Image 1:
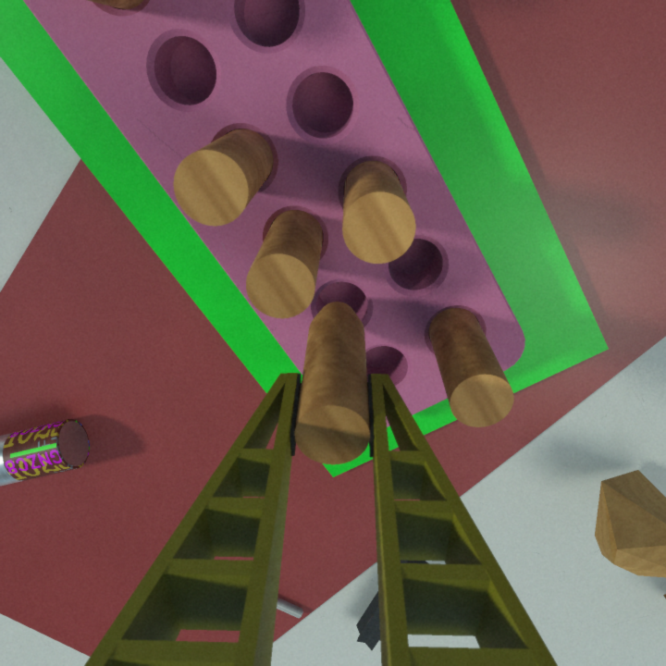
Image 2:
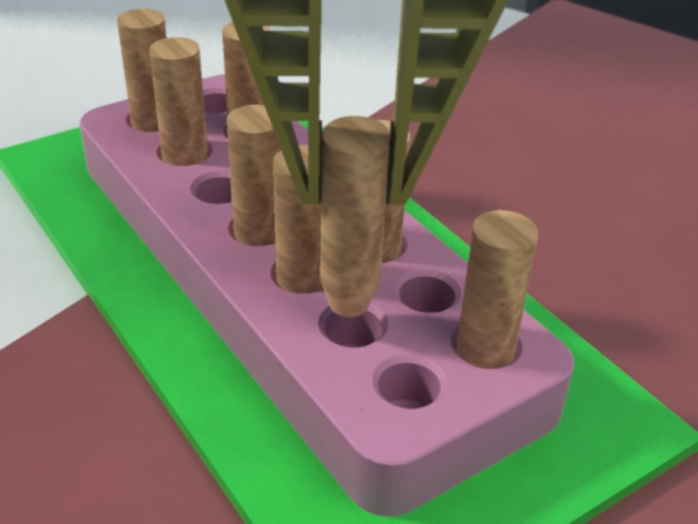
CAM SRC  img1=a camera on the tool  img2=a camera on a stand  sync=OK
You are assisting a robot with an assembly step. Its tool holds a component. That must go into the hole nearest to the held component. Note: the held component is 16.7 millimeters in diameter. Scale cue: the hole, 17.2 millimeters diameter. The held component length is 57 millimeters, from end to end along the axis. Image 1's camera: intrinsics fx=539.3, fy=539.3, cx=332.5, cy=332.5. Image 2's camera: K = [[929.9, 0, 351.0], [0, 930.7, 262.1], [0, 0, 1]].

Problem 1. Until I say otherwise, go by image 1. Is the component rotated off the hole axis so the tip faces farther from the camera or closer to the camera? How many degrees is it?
2.5° closer
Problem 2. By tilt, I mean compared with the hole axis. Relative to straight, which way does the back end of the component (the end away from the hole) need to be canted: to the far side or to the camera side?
Camera side
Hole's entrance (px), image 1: (341, 308)
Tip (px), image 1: (337, 317)
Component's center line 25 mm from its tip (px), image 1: (335, 359)
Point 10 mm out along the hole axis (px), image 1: (341, 321)
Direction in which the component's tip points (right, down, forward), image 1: [0.03, -0.48, 0.88]
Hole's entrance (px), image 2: (353, 323)
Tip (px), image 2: (349, 303)
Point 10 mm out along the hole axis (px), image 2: (354, 297)
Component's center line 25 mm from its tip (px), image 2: (352, 235)
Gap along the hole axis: 7.7 mm
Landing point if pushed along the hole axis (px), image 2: (348, 323)
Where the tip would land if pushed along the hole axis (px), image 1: (337, 308)
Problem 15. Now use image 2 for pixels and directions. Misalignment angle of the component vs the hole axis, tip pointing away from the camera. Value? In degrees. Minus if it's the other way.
+2.5
